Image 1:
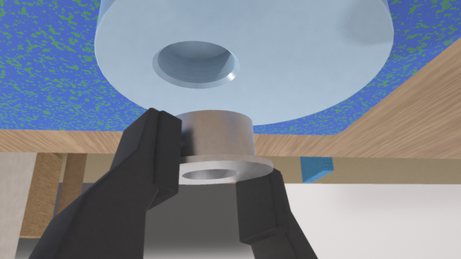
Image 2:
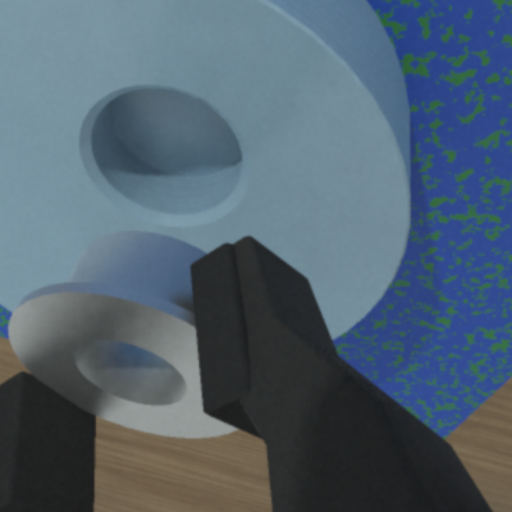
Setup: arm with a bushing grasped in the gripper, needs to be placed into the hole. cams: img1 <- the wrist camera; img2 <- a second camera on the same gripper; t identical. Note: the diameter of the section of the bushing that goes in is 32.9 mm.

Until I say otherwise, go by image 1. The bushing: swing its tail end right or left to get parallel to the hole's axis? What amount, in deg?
Left, 3°

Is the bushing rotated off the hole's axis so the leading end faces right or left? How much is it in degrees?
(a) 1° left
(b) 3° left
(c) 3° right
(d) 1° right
b

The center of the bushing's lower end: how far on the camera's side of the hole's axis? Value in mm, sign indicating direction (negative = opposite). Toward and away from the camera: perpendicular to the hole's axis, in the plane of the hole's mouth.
7.3

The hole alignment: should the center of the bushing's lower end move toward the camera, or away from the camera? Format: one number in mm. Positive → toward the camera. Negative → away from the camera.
-7.3

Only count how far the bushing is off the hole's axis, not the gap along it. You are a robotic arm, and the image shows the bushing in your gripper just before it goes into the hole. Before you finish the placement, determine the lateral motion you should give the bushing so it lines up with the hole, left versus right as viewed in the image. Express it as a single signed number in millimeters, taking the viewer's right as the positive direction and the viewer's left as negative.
-5.1 mm

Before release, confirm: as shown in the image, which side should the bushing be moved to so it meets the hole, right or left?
Left

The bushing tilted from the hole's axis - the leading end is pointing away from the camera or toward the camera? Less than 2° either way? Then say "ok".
Toward
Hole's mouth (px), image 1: (196, 68)
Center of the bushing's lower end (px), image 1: (208, 126)
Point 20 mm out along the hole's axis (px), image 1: (195, 110)
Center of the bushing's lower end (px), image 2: (160, 292)
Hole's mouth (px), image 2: (163, 163)
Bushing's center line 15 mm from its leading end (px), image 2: (135, 358)
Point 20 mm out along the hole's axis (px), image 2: (138, 228)
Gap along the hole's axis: 29.8 mm
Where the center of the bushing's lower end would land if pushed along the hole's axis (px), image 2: (193, 189)
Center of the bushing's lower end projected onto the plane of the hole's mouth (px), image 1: (209, 58)

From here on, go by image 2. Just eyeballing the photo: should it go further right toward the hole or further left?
It should go further left.

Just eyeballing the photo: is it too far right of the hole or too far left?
It's too far right.

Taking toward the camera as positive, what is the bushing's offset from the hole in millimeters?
-4.1 mm

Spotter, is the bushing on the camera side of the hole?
No
